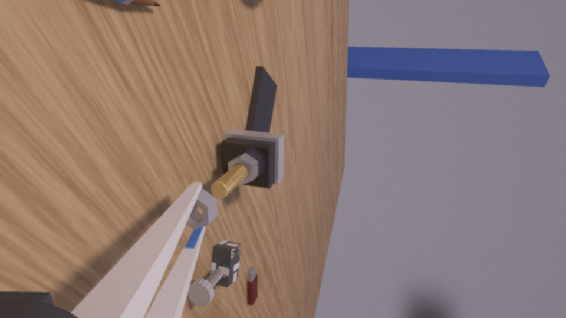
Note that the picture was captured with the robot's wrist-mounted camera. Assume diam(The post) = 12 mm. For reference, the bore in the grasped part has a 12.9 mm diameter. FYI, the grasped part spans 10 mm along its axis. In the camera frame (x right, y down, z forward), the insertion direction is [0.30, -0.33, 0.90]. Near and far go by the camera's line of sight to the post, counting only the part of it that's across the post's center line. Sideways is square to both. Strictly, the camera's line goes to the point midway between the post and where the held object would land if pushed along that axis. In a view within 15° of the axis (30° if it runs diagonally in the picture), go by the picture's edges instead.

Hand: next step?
It's lined up and straight, so push it straight on.
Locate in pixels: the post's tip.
(218, 190)
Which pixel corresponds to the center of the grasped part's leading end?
(202, 204)
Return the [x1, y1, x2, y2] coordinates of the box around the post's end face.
[210, 181, 227, 198]
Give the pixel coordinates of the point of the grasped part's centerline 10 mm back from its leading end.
(192, 212)
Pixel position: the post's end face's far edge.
(213, 195)
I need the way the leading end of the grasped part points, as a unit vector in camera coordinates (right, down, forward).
[0.30, -0.33, 0.90]
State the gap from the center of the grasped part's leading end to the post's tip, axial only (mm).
20
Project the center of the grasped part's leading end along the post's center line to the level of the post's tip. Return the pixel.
(218, 190)
